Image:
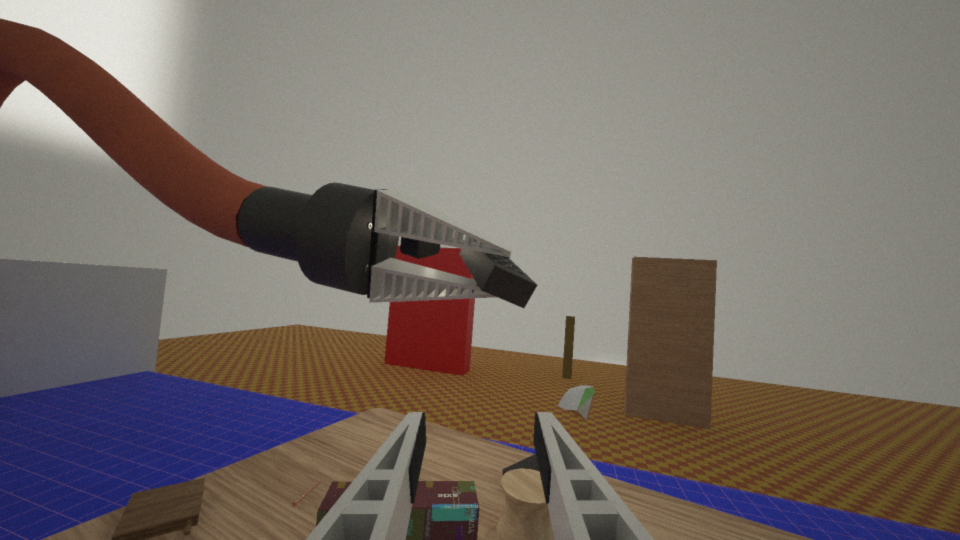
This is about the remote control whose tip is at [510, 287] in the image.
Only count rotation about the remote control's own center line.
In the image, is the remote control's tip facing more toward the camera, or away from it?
Toward
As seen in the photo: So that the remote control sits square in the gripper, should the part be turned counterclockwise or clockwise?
Counterclockwise
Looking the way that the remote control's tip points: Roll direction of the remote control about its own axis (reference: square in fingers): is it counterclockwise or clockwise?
Counterclockwise
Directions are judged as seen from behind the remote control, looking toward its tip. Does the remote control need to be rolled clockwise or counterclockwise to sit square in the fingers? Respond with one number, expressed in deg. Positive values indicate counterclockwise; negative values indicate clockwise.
-19
